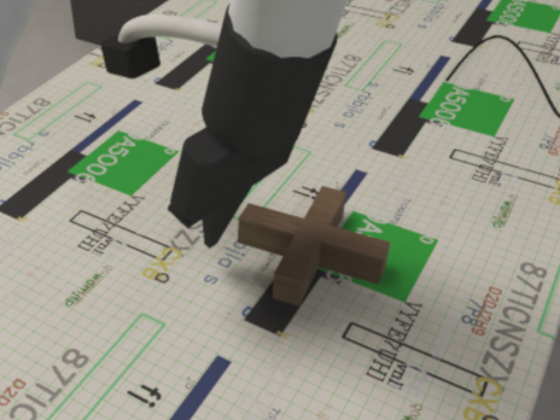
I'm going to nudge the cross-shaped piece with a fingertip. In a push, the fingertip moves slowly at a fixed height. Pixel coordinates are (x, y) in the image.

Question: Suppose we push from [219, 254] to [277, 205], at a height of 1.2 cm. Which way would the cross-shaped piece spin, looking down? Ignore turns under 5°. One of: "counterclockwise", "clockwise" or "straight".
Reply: clockwise
